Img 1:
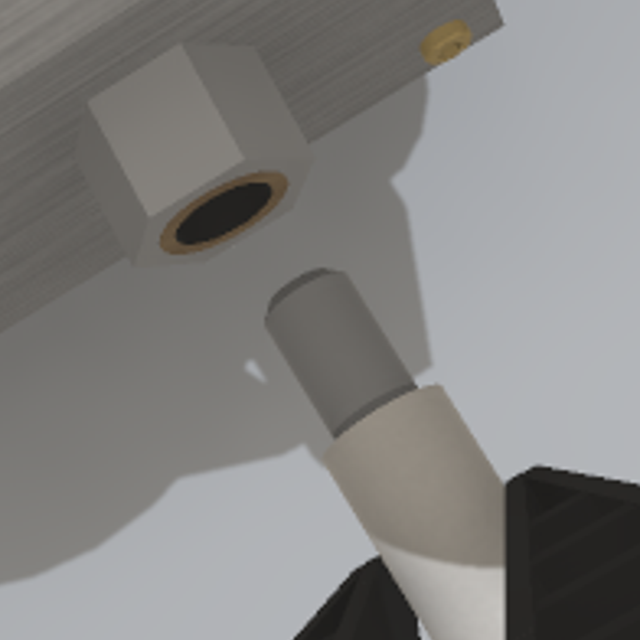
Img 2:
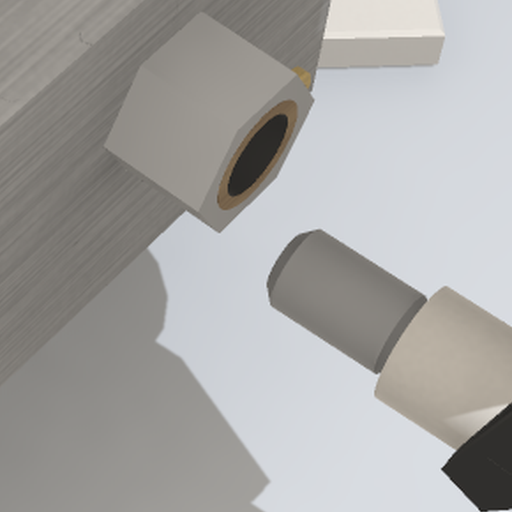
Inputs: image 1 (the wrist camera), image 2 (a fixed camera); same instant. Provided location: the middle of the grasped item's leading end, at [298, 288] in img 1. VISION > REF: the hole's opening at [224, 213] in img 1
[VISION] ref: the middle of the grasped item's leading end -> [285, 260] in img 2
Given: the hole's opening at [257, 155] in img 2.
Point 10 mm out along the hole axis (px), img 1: [282, 320]
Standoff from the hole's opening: 4.4 mm
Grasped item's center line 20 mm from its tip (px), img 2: [467, 378]
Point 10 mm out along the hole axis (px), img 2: [348, 216]

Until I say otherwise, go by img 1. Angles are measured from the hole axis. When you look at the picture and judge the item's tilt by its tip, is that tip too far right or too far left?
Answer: The tip is too far left.

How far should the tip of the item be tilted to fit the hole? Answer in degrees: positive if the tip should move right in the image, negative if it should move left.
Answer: +3°
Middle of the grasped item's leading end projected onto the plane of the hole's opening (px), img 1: [274, 245]
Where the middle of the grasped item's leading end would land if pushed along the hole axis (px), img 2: [247, 234]

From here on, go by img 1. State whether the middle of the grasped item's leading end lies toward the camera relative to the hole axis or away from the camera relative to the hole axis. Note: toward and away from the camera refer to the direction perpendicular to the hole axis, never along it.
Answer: Away

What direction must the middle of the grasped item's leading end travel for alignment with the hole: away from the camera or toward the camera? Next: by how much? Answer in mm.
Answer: Toward, 12.6 mm
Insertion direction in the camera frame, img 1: [-0.47, -0.87, 0.15]

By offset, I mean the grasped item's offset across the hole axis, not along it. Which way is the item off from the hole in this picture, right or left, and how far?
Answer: Right, 2.4 mm

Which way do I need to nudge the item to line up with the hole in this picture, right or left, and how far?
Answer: Left, 2.4 mm
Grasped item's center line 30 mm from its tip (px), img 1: [481, 583]
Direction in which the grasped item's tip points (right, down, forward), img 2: [-0.80, -0.52, 0.29]
